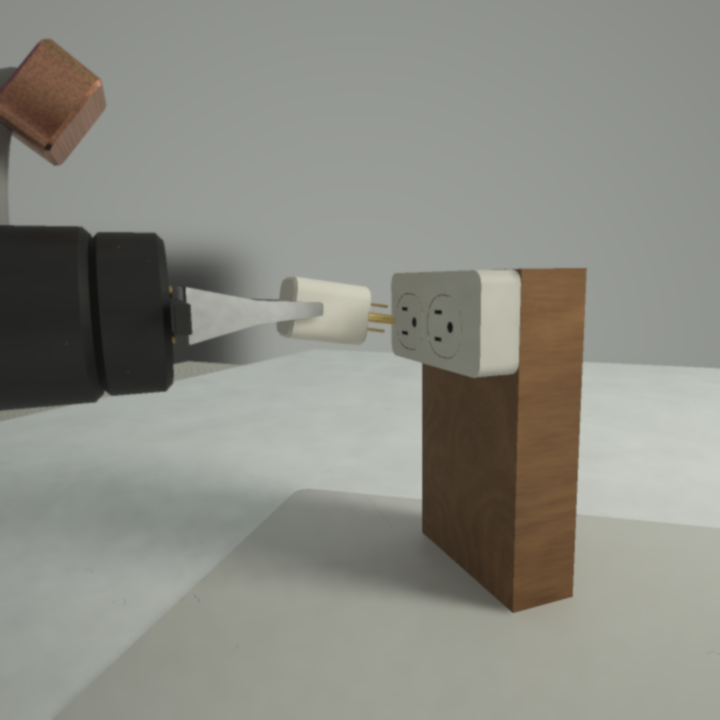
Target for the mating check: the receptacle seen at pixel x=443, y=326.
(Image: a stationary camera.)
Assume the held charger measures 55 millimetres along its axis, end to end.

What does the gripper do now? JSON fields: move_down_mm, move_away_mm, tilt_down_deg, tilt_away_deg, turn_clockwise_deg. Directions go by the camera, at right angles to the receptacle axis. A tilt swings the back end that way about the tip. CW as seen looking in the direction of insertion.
{"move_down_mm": 4.8, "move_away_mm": -34.5, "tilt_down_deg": 9, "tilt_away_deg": 3, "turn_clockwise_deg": 0}

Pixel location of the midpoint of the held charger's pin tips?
(388, 319)

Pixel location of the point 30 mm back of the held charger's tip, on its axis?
(333, 312)

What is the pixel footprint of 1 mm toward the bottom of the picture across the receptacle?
2.2

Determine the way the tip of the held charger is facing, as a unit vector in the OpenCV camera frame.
[0.91, 0.08, 0.40]

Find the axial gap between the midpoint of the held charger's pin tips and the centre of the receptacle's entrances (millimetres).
12.3 mm

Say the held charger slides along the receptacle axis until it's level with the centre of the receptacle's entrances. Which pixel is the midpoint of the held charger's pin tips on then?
(409, 318)

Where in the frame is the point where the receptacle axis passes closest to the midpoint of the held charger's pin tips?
(419, 327)
